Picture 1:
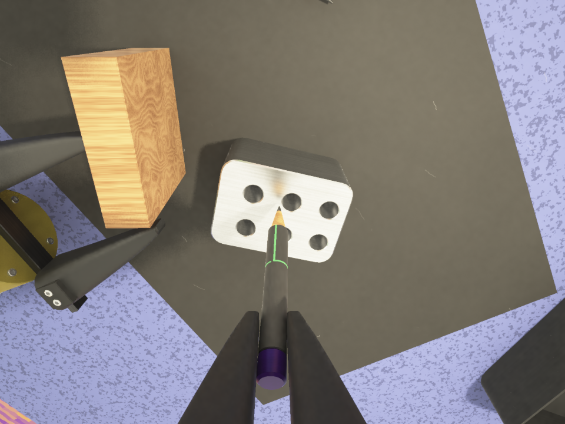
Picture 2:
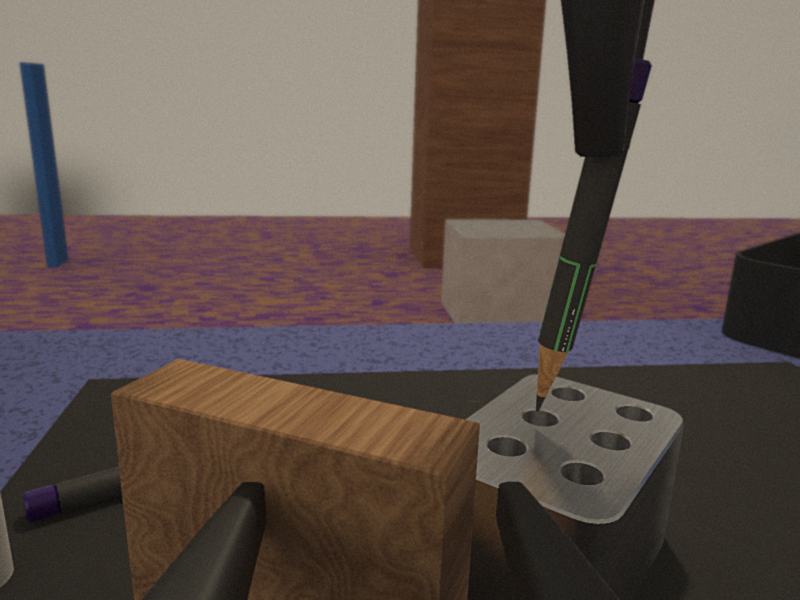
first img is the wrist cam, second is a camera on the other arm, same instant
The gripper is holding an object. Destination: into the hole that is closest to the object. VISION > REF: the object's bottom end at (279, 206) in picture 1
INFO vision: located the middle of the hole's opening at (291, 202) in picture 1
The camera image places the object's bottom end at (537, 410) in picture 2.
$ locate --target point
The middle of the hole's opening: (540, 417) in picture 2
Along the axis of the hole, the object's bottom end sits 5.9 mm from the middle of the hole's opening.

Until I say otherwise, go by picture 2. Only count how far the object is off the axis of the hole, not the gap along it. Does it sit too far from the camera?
No.
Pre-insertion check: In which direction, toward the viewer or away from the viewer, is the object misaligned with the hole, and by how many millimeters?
Toward the viewer, 7.6 mm
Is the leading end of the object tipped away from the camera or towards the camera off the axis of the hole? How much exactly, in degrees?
3° away
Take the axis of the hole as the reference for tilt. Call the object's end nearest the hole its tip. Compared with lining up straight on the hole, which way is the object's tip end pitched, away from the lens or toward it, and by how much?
Away from the lens, 3°
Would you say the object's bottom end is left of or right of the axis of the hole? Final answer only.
left
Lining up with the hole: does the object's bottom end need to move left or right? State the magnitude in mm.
1.2 mm right
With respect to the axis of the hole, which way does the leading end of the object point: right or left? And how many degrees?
8° left
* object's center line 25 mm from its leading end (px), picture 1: (278, 232)
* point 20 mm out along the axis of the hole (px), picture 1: (292, 217)
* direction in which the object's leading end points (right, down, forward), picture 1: [0.02, -0.58, 0.81]
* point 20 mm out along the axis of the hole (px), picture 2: (545, 362)
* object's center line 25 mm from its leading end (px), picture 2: (555, 342)
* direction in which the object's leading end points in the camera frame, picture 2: [-0.15, 0.92, 0.37]
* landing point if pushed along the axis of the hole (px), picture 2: (535, 426)
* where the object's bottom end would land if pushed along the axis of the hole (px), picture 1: (279, 202)
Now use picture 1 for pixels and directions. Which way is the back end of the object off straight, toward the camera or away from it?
Away from the camera, by 8°.
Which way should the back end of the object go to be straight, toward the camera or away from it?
Toward the camera, by 8°.
